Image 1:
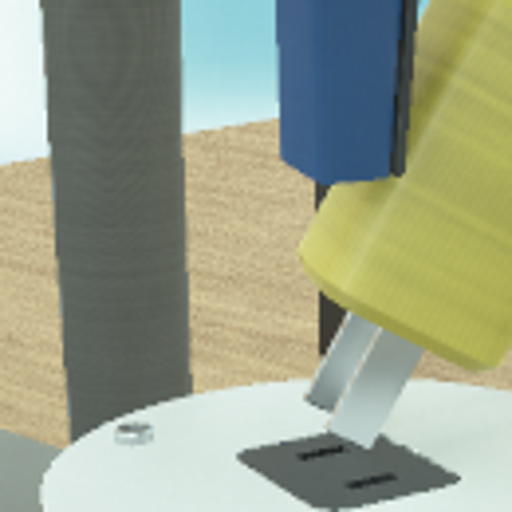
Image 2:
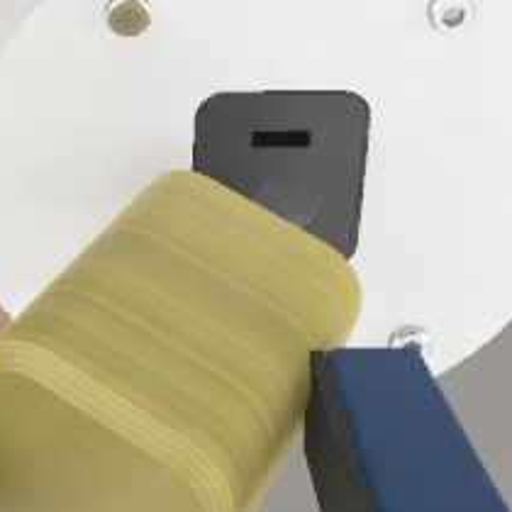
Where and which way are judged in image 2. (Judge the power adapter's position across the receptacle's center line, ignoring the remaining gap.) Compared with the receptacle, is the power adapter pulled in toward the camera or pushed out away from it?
Pushed out
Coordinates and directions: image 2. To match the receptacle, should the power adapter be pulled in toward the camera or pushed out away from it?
Pulled in
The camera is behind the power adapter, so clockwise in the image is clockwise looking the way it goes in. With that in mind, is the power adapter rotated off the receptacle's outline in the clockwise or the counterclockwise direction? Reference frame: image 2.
It's rotated off in the clockwise direction.
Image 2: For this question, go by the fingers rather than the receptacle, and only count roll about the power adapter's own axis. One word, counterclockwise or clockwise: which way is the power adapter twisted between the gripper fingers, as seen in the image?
clockwise
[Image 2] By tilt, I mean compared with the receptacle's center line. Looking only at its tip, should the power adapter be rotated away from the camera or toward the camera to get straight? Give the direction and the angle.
Toward the camera, 17°
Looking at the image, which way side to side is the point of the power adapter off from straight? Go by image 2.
Right
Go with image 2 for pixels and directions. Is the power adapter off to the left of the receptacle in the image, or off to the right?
It's off to the left.
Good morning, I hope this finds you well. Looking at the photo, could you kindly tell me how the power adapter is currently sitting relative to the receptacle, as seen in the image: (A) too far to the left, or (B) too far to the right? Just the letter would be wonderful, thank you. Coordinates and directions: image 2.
A
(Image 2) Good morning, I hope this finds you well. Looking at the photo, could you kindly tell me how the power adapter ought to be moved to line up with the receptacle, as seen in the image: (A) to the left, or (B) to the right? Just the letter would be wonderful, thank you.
B
